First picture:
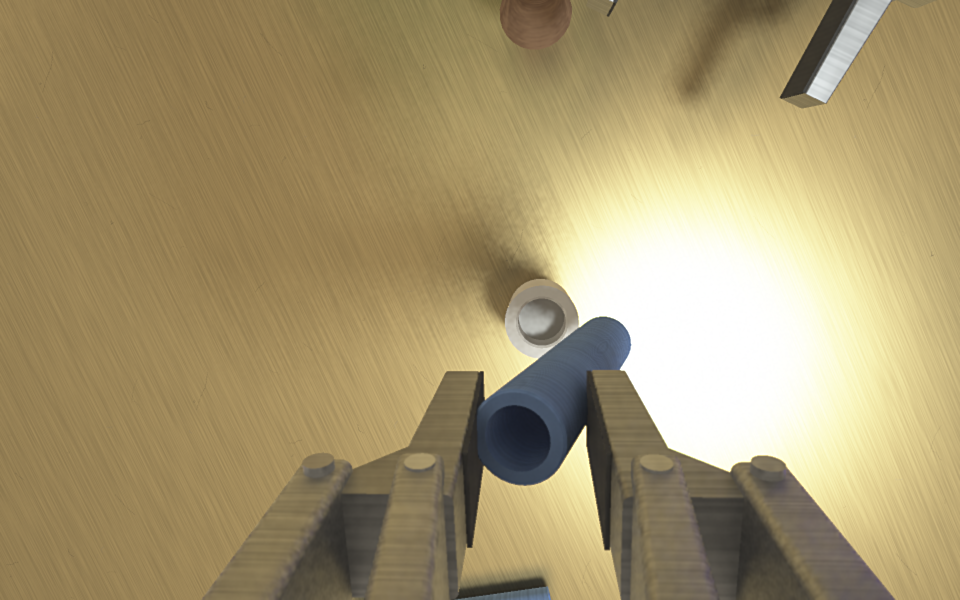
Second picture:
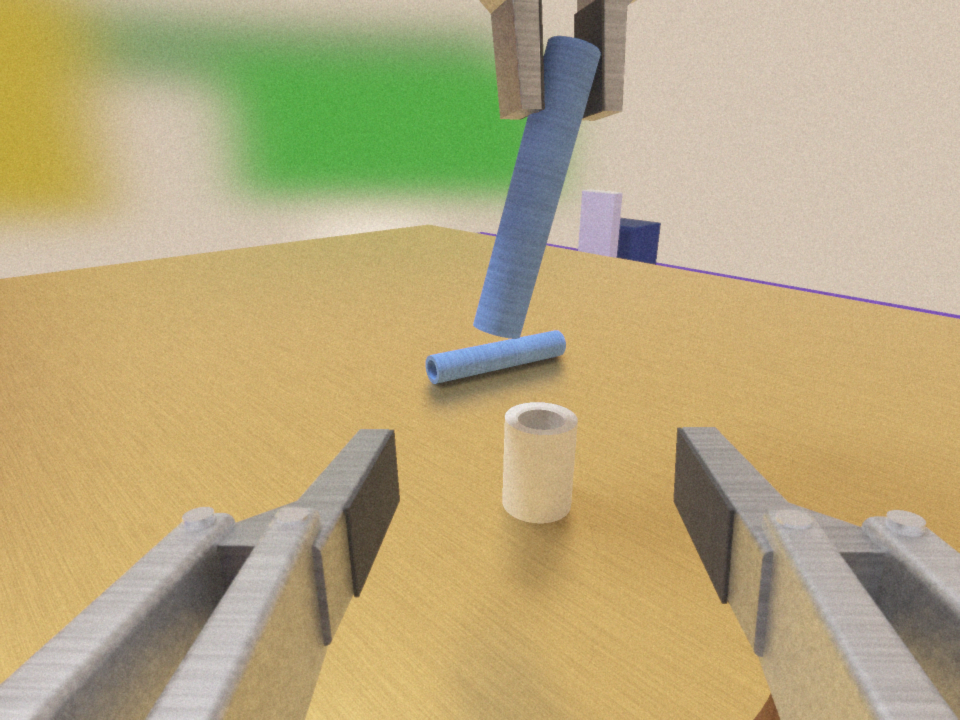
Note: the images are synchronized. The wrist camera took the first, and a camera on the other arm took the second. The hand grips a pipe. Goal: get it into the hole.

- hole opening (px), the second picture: [541, 417]
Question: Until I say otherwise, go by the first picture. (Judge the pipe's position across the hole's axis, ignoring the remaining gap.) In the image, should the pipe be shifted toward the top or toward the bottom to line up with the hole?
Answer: Toward the top
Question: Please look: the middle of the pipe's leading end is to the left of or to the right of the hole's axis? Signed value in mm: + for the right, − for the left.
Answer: 19.7
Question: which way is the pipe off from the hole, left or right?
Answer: right
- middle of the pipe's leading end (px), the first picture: [603, 343]
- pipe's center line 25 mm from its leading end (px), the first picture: [590, 357]
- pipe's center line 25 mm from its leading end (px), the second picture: [514, 264]
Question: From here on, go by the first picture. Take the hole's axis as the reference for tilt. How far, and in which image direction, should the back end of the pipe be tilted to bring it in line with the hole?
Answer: 15° to the right
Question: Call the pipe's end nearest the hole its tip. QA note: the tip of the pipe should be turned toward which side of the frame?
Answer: Left
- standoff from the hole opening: 38.4 mm
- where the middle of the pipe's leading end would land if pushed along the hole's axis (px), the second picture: [494, 423]
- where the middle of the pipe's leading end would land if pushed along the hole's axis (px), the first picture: [592, 326]
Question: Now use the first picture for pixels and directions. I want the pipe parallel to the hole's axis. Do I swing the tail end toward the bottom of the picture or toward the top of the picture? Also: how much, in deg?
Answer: 1 deg up
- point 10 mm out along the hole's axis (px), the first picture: [542, 326]
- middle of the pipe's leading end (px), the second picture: [496, 330]
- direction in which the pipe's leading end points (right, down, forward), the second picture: [-0.25, 0.94, 0.25]
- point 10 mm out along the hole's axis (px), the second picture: [542, 395]
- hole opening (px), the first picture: [541, 322]
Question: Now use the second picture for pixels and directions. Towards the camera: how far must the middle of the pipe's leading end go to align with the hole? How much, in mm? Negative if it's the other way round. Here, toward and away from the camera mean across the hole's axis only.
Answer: -7.0
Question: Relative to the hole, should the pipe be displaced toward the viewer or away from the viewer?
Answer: Away from the viewer
